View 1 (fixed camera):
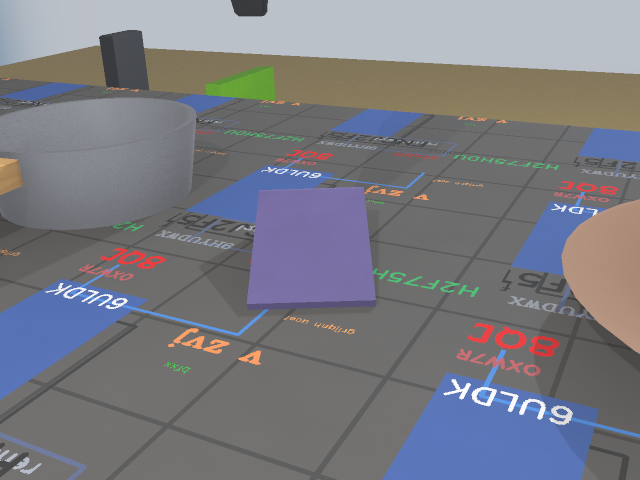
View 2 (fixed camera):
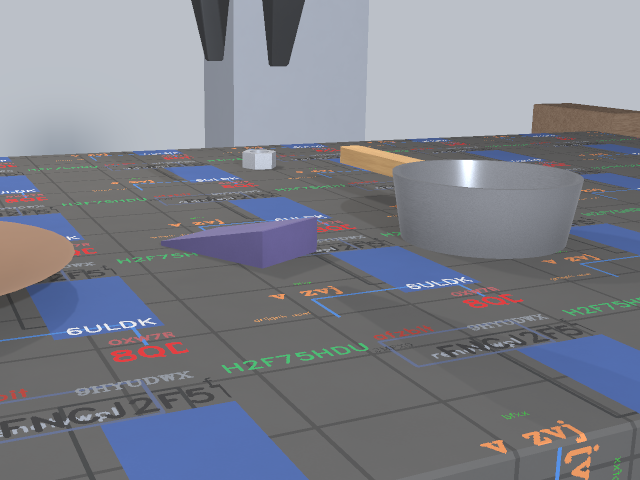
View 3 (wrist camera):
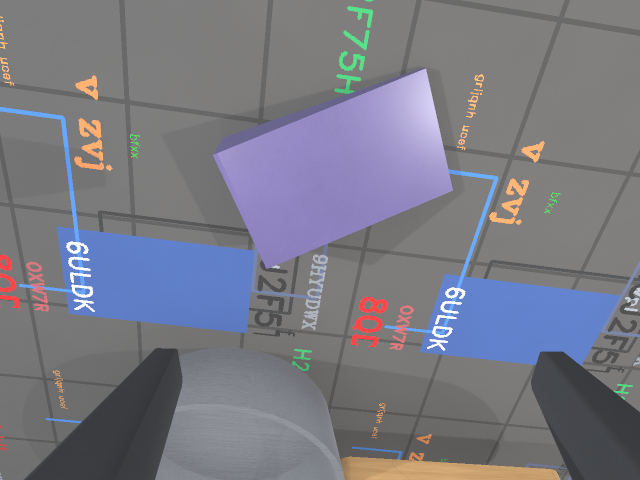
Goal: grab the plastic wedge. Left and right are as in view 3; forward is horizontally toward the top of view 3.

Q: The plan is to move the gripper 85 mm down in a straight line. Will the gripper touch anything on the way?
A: No
